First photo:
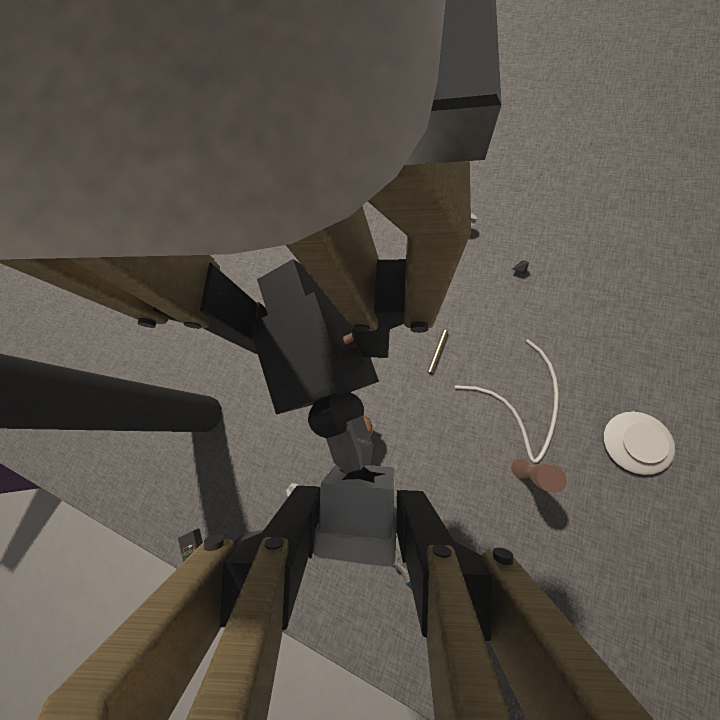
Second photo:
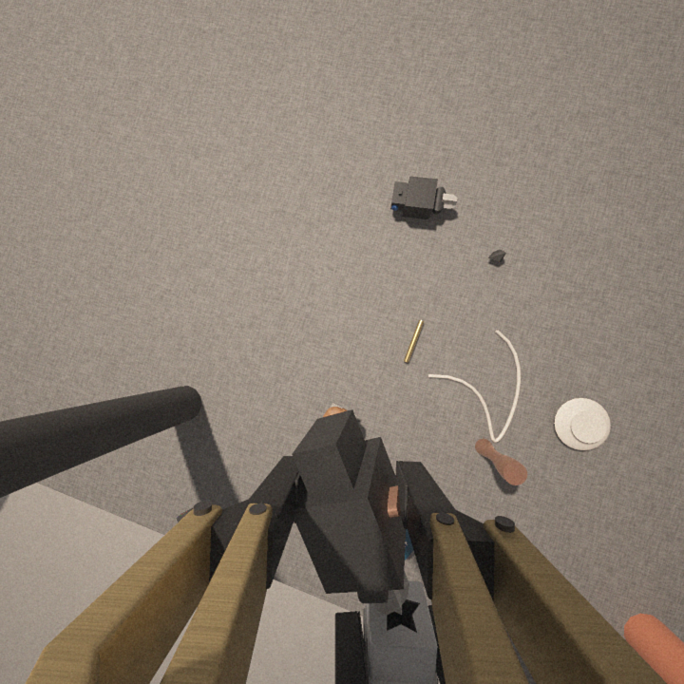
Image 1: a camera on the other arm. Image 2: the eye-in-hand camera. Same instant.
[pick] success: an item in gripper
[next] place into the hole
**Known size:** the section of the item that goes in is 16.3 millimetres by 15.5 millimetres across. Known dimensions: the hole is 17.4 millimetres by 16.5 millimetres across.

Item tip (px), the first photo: (357, 468)
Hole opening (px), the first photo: (361, 474)
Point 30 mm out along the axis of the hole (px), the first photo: (364, 394)
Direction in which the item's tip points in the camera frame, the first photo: [0.33, 0.94, -0.13]
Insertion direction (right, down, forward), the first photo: [-0.04, 1.00, -0.06]
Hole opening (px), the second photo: (398, 609)
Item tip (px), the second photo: (394, 603)
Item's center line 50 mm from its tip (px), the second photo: (352, 498)
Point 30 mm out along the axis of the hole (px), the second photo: (402, 545)
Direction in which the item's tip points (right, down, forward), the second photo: [0.35, 0.93, 0.10]
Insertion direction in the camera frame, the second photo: [-0.02, 0.99, 0.15]
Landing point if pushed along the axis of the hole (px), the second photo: (394, 607)
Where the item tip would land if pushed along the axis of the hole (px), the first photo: (357, 473)
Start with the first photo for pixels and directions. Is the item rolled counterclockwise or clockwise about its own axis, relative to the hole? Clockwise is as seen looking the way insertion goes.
Clockwise
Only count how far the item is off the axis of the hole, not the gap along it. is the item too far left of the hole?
yes
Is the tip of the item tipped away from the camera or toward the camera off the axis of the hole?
Toward
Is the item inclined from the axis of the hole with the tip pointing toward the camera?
Yes
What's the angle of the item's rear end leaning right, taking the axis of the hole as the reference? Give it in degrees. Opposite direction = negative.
-22
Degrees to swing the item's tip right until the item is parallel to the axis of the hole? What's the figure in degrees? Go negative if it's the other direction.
-22
